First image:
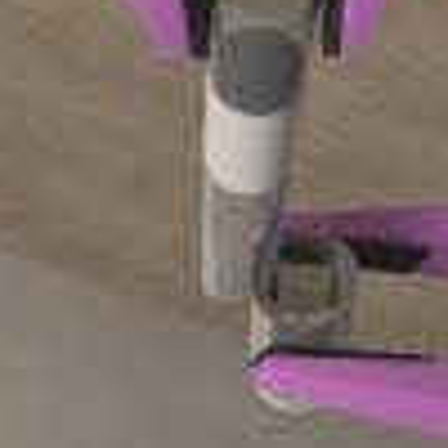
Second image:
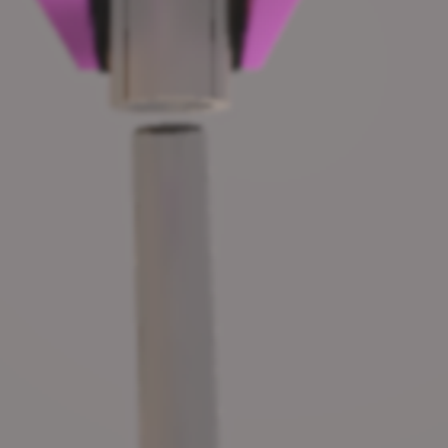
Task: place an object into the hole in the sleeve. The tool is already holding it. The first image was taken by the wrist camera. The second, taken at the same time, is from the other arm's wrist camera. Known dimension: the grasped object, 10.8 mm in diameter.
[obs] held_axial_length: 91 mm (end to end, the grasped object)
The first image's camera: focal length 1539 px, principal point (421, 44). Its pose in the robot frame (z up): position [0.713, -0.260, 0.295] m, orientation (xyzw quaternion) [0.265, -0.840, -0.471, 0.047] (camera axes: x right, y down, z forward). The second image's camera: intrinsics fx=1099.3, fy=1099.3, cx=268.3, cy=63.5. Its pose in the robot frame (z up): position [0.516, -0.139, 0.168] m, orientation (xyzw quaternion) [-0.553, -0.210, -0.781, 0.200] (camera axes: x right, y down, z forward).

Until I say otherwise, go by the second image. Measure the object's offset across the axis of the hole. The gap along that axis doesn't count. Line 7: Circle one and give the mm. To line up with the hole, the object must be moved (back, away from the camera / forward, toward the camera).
Forward, toward the camera, 10.0 mm
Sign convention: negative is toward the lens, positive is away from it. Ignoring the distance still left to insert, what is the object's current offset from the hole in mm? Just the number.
10.0
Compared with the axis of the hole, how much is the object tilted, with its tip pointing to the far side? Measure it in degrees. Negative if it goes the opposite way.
+3
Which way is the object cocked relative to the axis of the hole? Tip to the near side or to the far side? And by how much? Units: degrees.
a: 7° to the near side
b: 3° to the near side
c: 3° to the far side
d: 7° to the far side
c
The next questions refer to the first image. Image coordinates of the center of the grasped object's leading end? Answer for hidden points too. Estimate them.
(237, 273)
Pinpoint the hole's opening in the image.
(305, 278)
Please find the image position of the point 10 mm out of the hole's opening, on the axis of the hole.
(306, 254)
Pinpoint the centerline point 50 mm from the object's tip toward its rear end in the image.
(250, 137)
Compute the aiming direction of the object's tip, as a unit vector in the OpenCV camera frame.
[-0.14, 0.46, 0.88]
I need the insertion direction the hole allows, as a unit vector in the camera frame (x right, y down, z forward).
[-0.09, 0.47, 0.88]
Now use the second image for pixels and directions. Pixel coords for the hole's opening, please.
(170, 106)
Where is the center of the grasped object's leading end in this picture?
(169, 128)
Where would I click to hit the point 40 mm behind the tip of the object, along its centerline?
(179, 420)
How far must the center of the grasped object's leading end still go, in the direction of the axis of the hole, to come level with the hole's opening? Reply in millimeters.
1.9 mm
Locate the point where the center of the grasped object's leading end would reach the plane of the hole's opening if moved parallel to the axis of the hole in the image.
(169, 115)
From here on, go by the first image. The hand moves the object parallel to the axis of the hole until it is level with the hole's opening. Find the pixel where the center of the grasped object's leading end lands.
(237, 278)
